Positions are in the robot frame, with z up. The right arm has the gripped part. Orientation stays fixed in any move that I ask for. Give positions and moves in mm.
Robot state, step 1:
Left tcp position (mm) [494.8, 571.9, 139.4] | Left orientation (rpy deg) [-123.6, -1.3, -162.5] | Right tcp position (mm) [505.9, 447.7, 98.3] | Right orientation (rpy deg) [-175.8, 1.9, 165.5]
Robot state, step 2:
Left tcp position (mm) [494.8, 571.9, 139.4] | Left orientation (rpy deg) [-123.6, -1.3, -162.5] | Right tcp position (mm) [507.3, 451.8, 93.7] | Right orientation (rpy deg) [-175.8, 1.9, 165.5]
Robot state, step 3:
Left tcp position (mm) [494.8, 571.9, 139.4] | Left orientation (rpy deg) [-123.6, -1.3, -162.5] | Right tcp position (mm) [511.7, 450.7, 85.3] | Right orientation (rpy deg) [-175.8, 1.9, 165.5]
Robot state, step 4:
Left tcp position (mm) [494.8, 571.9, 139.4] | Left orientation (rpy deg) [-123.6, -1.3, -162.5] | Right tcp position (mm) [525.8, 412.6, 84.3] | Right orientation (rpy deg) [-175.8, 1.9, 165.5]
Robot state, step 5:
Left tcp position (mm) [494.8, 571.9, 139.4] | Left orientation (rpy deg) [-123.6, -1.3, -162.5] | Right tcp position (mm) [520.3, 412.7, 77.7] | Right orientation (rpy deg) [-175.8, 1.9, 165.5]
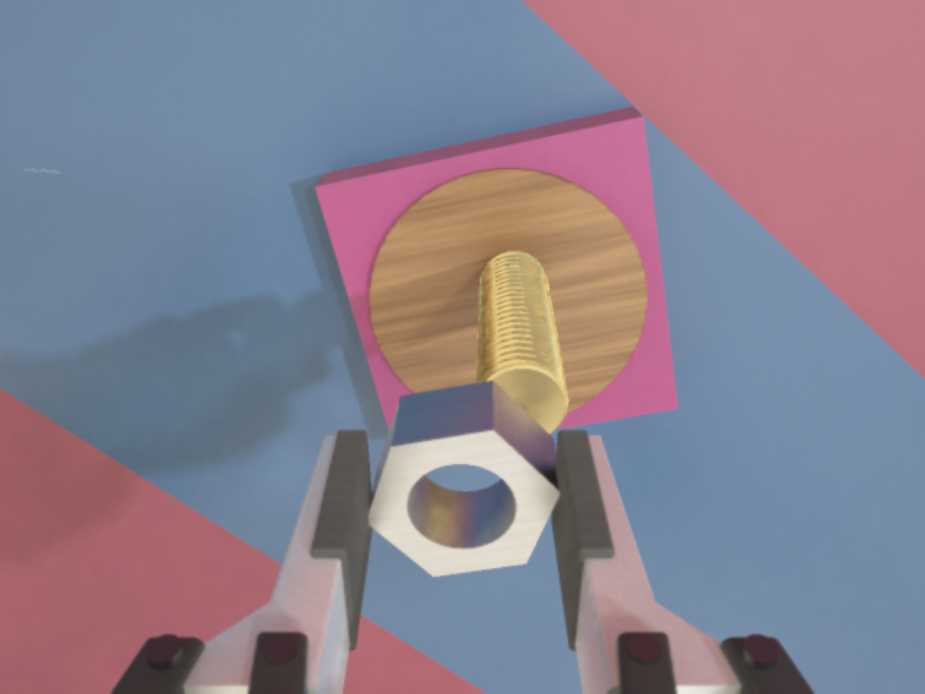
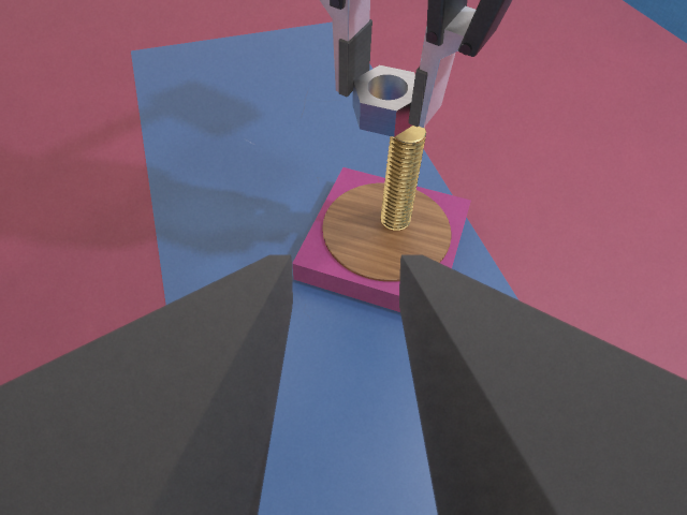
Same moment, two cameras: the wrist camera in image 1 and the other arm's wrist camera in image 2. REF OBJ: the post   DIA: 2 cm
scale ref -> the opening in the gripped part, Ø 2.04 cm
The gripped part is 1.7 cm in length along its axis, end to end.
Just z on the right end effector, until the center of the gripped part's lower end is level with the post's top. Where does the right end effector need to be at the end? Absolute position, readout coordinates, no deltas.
[520.3, 412.7, 68.6]
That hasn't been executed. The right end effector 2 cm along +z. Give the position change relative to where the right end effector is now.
[0.0, 0.0, 20.0]
